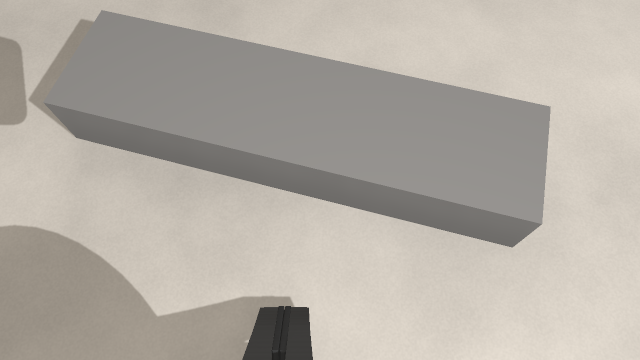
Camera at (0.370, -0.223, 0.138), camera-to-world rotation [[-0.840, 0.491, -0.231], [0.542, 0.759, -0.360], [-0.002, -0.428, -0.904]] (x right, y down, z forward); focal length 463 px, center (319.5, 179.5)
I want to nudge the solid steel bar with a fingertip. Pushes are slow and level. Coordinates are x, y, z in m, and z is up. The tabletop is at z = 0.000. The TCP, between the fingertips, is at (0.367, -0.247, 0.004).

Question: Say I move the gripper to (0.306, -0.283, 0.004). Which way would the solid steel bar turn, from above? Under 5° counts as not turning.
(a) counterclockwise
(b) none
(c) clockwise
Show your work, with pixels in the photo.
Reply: The push goes from (285, 314) to (384, 122).
In the photo, it goes mostly up.
The center of mass is at (297, 123). Projected to the push's height, it's at (298, 133).
The push's line passes right of the center of mass.
Pushing up, right of the center of mass, turns it counterclockwise.
Answer: a
